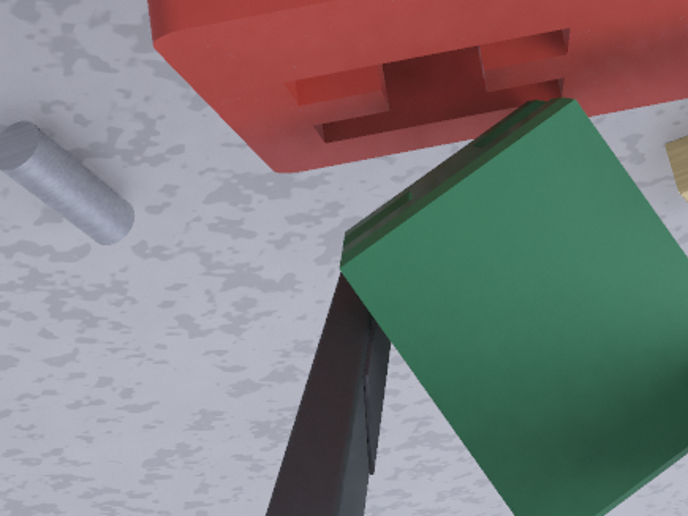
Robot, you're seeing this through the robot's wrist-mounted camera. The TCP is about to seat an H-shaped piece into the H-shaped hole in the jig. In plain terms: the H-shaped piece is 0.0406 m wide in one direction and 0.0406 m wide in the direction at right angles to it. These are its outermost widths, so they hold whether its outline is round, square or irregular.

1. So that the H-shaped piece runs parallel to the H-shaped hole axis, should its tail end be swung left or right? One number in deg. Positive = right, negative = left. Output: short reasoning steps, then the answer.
Leading end at [444, 170]
50 mm back along its center line: [630, 433]
If it were straight, that would be at [506, 504]
The difference has a component of 140.2 px right
At about 6.67 px/mm, that's 140.2 / 6.67 = 21.0 mm
Its tail end leans asin(21.0 / 50) = 25° that way, so its leading end points left
=> -25
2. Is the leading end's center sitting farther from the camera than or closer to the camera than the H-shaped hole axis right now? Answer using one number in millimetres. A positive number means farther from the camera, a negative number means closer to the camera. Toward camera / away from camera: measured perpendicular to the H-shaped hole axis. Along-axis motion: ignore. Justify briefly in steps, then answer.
Leading end at [444, 170], H-shaped hole at [435, 91]
Gap along the axis ≈ 12.8 mm
Pushed straight in, it lands at [429, 91]
Its miss has a component of 1.0 px closer to the camera
Scale that way ≈ 1.61 px/mm
Offset = 1.0 / 1.61 = 0.6 mm
=> -0.6
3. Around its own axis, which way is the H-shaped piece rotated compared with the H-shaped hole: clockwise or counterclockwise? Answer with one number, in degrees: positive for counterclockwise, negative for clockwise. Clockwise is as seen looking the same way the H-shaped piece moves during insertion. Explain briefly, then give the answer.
Across its leading end, its midline runs from [343, 242] to [543, 99]
Matched to the H-shaped hole, that would run from [343, 242] to [544, 99]
So it's rolled about 1° clockwise
=> -1
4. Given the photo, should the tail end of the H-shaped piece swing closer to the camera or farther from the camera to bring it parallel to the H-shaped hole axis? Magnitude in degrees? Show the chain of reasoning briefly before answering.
If it were straight, the H-shaped piece would be seen about 79° from end-on
It's seen about 94° from end-on
Its tail end leans 94 - 79 = 15° farther from the camera, so its leading end points closer to the camera
=> closer, 15 degrees
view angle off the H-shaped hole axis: 75 degrees
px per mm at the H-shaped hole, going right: 6.3
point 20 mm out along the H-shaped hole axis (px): [458, 214]
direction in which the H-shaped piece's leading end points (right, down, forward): [-0.58, -0.82, 0.00]
